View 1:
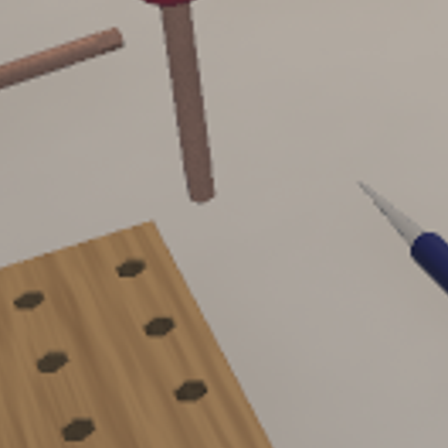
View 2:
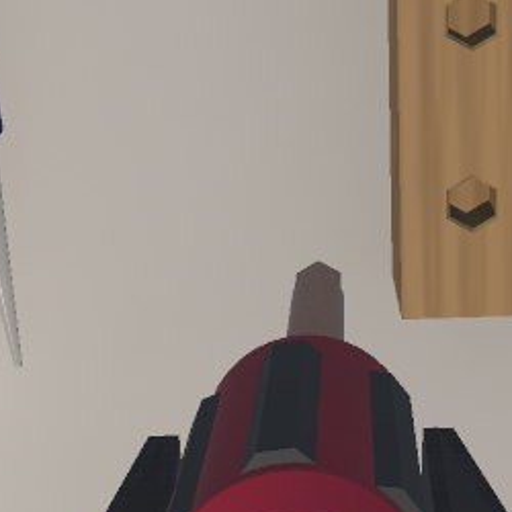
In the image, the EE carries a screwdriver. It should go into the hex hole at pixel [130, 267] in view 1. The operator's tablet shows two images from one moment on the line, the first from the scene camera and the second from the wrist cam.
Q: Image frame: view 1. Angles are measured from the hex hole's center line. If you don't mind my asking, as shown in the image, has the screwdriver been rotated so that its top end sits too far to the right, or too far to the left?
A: Its top end sits 3° too far to the right.

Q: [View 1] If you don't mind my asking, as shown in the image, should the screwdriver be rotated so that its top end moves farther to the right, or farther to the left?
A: Its top end should move 3° farther to the left.

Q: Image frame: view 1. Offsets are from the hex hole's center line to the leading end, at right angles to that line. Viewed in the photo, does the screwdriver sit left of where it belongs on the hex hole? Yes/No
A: No

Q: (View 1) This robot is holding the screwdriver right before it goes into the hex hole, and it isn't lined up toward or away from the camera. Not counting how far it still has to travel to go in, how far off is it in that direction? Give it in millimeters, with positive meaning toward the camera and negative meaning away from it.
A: -14 mm

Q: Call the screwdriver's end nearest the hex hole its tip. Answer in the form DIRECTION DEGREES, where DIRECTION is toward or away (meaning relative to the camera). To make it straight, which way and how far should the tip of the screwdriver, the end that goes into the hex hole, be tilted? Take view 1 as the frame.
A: toward 5

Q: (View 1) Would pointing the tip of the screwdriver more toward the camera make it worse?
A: No

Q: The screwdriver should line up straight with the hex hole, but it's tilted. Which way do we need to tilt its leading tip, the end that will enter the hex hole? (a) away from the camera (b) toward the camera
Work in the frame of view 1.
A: b
